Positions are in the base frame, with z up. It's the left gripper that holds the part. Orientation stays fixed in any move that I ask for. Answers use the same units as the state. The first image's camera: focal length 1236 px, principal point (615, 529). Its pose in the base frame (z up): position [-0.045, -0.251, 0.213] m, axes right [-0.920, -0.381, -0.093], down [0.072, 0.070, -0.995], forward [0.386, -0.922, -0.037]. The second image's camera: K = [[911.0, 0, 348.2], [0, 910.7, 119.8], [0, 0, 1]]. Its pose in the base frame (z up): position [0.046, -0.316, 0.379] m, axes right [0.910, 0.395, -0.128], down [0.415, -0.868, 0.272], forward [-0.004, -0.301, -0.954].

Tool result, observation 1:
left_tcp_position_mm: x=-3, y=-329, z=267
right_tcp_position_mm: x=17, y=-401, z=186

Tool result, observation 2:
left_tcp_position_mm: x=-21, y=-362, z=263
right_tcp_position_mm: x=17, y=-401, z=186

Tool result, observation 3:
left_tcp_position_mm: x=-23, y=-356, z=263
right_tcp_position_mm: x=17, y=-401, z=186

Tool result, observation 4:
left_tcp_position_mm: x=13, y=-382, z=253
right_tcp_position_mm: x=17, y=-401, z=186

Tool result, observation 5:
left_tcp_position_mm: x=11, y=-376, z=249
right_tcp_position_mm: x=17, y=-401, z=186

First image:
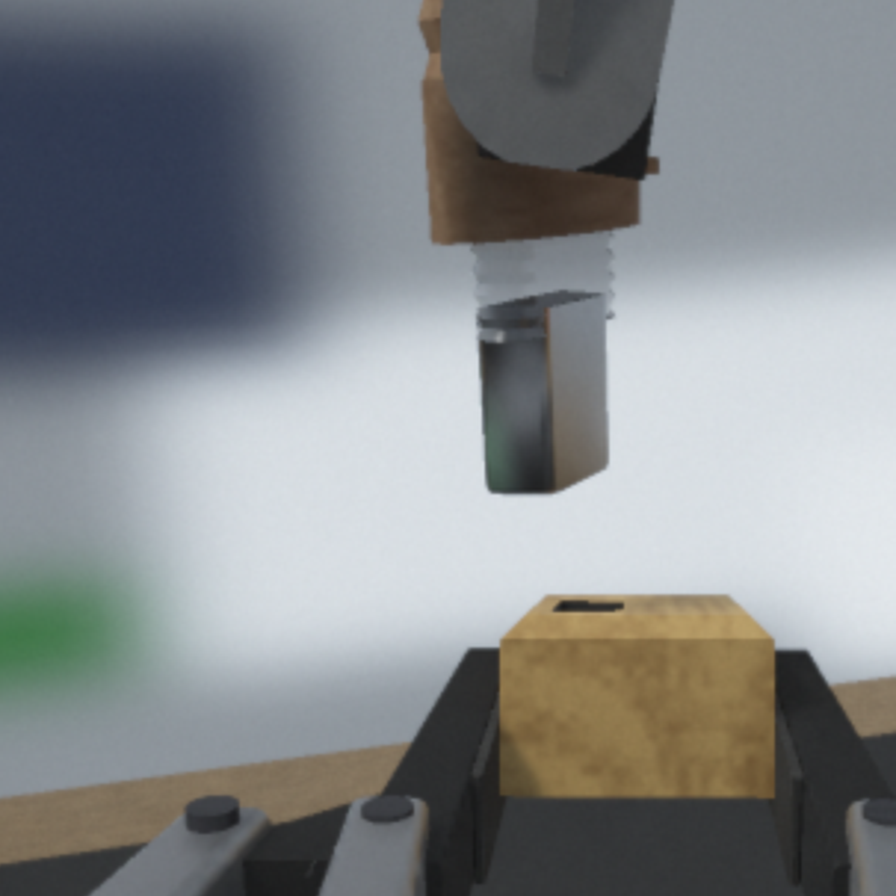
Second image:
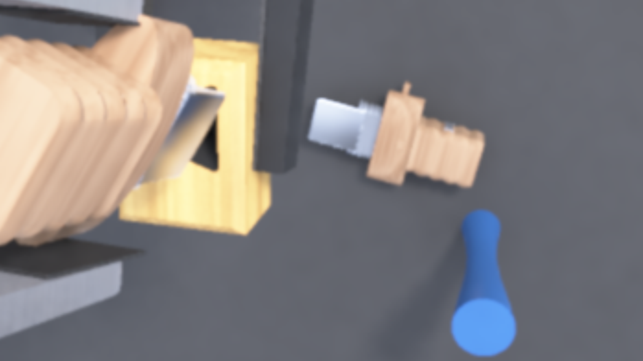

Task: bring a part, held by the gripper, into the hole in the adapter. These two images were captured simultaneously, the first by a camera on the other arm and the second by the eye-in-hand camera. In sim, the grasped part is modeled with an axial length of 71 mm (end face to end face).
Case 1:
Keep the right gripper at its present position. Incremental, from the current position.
x=0, y=0, z=0
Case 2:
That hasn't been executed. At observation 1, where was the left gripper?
x=-3, y=-329, z=267
